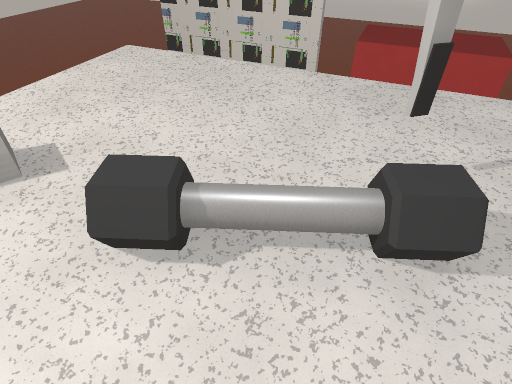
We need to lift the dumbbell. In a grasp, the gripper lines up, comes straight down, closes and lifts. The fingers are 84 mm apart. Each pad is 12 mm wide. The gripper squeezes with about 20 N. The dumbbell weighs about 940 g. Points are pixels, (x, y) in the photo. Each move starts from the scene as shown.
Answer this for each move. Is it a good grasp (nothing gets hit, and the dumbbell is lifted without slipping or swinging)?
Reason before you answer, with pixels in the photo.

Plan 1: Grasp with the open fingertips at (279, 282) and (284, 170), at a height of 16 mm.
Way in: clear.
The fingers overlap it by 18 mm from their tips.
Width at the pads: 24 mm
Once gripped, the pads press on it head-on.
Weight: about 940 g
Center of mass: (280, 208), 2 mm horizontally from the middle of where it's gripped
The pads can hold that.
Answer: Yes

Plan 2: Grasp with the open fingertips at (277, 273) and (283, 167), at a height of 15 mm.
Way in: clear.
The fingers overlap it by 19 mm from their tips.
Width at the pads: 23 mm
Once gripped, the pads press on it head-on.
Weight: about 940 g
Center of mass: (280, 208), 1 mm horizontally from the middle of where it's gripped
The pads can hold that.
Answer: Yes
